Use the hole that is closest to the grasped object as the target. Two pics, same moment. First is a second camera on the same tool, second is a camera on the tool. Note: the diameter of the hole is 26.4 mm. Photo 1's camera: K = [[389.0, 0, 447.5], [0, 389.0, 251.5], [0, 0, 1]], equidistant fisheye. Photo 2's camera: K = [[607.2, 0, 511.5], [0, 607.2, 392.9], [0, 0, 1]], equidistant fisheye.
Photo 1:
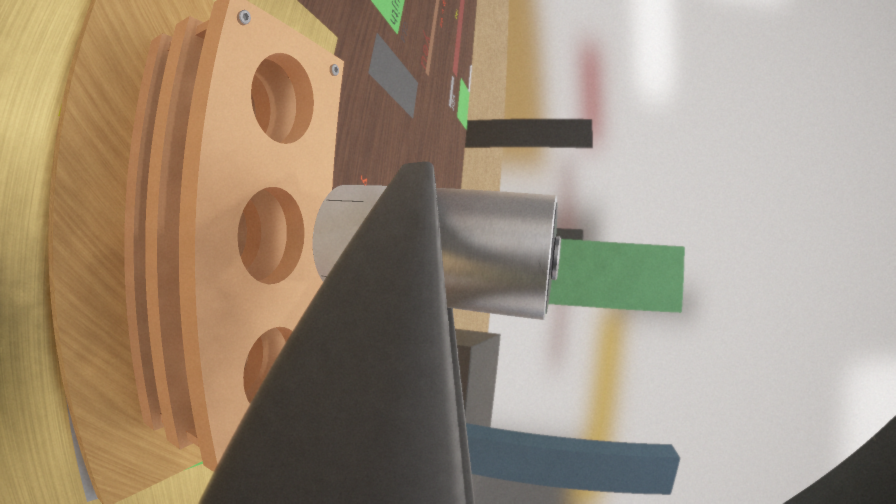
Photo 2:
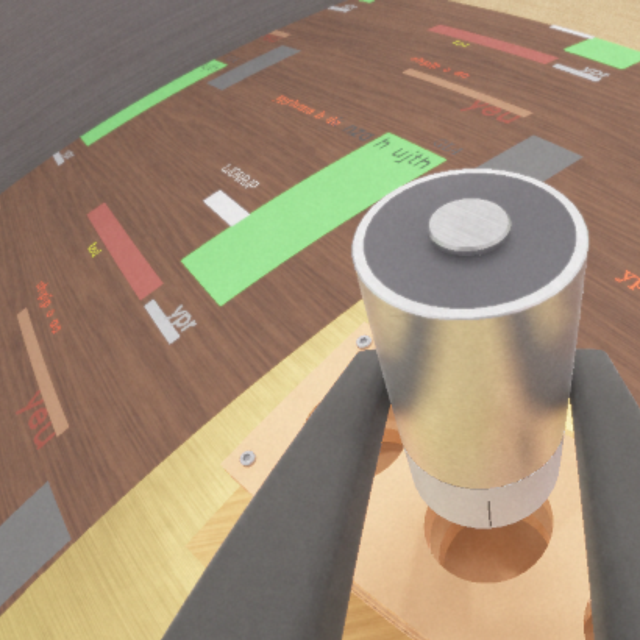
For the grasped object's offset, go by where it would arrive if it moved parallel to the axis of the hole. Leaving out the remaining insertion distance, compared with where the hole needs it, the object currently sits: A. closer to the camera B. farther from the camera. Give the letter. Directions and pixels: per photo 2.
B
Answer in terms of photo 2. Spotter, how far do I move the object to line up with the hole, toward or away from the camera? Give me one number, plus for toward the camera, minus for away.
+2.0 mm
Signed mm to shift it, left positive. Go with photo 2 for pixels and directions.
1.8 mm
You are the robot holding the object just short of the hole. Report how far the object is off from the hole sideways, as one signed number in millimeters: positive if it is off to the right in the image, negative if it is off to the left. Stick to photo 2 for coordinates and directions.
+1.8 mm
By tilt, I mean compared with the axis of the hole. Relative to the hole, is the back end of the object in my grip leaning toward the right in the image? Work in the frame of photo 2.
Yes
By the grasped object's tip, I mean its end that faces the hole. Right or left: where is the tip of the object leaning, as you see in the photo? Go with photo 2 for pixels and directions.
left
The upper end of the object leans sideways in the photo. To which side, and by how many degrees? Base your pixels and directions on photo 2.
Right, 3.0°
